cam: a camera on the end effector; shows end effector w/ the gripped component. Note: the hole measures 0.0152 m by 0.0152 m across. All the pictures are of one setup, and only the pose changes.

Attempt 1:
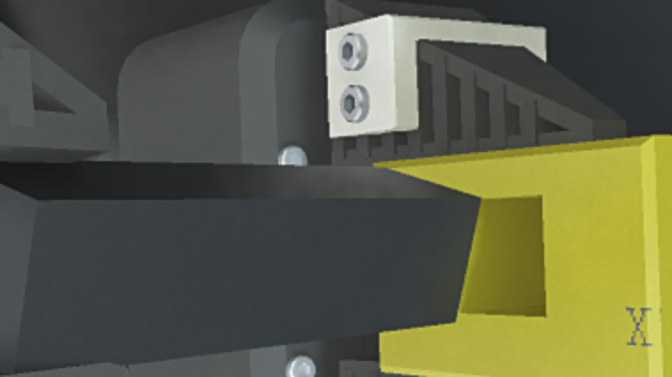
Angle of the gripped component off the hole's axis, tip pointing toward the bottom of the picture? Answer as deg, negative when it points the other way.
0
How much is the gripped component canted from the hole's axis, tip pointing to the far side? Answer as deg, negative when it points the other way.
9
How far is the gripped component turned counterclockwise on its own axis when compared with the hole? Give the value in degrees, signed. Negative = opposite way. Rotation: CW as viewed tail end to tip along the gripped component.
-17
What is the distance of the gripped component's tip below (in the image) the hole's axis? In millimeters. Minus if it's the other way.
-2
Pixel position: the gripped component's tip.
[419, 243]
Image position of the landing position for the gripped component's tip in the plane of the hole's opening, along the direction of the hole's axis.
[538, 236]

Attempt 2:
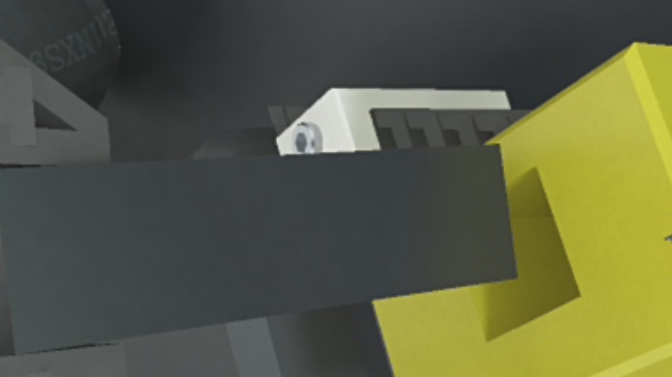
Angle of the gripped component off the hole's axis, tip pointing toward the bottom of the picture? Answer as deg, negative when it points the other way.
-3
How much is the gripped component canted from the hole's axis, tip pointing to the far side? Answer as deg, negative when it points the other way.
0
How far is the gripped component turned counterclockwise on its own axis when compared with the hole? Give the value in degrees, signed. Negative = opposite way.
-17
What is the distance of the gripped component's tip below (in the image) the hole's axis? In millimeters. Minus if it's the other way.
-4
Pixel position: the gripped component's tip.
[461, 218]
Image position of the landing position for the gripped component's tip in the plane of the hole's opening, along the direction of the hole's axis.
[493, 217]

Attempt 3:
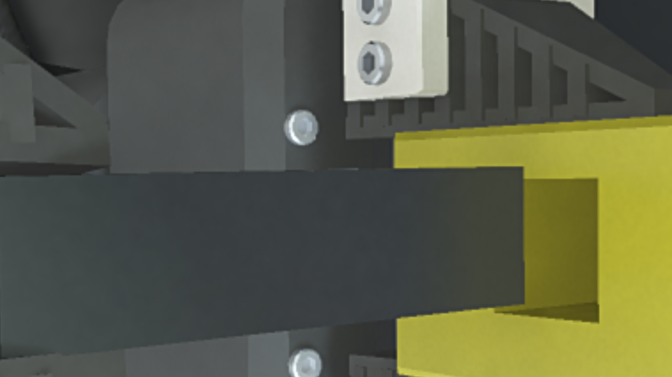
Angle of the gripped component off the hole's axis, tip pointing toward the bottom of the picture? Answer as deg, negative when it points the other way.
0
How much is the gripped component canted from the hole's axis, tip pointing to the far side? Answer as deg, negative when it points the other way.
-2
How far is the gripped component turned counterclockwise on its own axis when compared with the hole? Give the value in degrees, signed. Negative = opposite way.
-1
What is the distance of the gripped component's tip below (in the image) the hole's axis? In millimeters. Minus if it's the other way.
-2
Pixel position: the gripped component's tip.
[476, 233]
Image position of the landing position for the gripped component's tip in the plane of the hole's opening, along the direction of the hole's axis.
[512, 231]

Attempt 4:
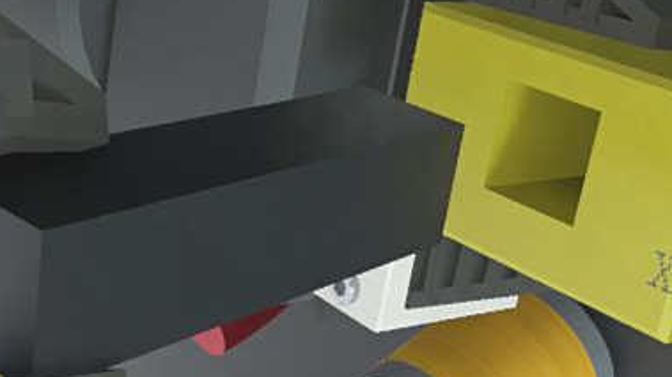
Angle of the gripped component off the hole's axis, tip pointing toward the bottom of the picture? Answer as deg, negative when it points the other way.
-6
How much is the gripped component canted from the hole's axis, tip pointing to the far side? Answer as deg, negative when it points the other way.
6
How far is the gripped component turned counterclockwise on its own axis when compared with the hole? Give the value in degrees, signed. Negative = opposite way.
-2
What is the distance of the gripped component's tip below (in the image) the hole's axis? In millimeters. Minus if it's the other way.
0
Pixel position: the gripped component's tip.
[401, 164]
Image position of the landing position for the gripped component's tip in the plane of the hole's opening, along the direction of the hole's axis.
[540, 151]

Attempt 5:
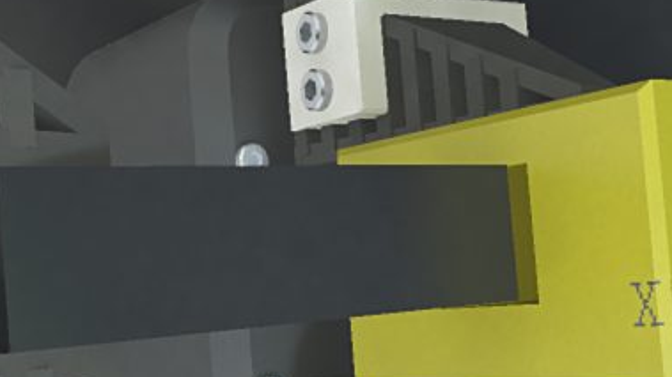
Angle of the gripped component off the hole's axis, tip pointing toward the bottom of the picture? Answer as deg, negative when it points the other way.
0
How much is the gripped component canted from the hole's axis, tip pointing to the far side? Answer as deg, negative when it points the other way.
0
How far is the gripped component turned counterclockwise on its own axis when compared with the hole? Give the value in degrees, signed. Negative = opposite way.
0
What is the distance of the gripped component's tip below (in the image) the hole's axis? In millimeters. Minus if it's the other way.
0
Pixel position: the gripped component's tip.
[464, 237]
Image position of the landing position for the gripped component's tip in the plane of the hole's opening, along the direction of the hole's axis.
[483, 236]

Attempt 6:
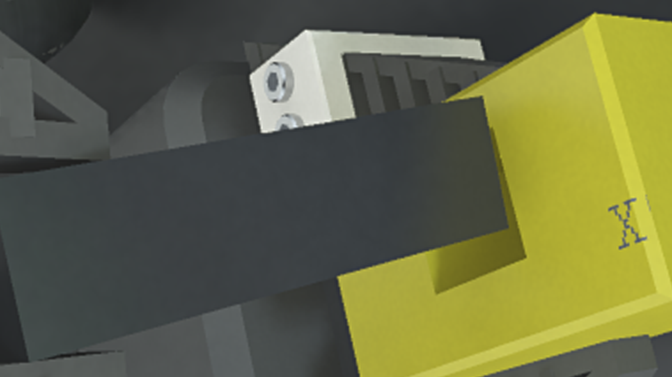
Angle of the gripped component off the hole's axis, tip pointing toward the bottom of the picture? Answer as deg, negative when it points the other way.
-9
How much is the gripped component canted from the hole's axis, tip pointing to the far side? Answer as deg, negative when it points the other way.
2
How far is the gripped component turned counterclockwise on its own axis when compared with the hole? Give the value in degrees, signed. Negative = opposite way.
-13
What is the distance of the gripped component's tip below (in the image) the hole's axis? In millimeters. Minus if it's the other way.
-5
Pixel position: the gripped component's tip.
[447, 170]
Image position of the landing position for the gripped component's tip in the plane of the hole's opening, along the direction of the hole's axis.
[472, 170]

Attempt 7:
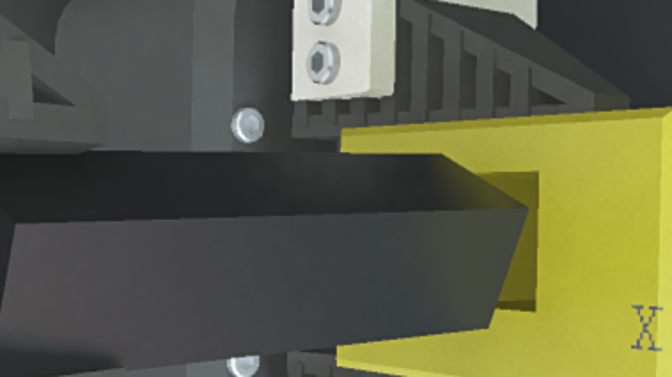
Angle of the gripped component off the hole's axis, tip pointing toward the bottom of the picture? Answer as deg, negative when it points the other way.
-3
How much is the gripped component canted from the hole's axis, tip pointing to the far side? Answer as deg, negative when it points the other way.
-3
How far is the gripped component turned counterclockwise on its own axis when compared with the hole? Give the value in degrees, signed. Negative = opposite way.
-25
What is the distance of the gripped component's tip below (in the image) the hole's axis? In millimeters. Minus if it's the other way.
0
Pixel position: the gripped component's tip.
[464, 239]
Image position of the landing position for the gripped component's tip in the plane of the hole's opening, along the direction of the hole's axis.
[484, 239]

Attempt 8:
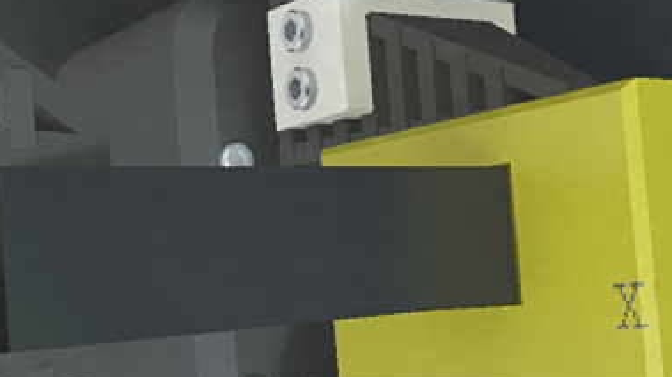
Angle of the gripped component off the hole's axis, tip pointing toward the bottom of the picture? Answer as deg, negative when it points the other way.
0
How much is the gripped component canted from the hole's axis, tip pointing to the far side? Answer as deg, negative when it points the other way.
0
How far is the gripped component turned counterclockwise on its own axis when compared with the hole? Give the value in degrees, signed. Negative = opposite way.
0
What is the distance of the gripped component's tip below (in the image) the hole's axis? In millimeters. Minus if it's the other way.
0
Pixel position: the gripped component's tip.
[464, 239]
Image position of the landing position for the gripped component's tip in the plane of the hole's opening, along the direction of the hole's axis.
[465, 239]
